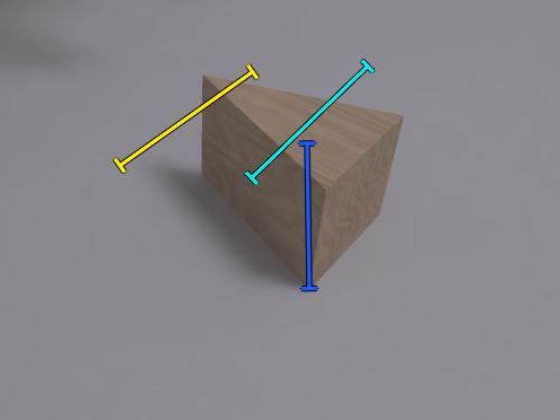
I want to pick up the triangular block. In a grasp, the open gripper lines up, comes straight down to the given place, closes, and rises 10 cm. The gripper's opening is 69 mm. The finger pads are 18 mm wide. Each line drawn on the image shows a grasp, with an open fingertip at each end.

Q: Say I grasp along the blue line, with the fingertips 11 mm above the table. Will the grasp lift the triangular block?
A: Yes
